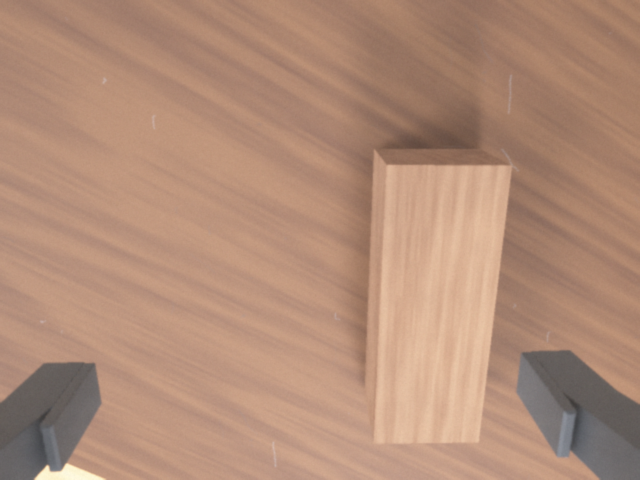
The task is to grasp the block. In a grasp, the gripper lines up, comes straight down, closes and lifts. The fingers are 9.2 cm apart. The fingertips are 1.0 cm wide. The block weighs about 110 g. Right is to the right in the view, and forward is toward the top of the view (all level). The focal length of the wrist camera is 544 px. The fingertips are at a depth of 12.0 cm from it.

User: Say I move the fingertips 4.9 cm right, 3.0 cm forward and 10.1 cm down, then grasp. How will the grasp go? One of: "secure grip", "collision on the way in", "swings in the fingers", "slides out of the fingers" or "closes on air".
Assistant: secure grip

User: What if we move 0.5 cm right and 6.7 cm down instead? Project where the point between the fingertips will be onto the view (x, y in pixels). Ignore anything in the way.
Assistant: (322, 266)

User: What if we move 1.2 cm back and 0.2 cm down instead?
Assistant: (310, 417)

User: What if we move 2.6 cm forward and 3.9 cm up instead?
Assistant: (312, 372)

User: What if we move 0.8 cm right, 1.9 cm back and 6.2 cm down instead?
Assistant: (333, 324)

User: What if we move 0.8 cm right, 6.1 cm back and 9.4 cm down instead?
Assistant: (328, 378)
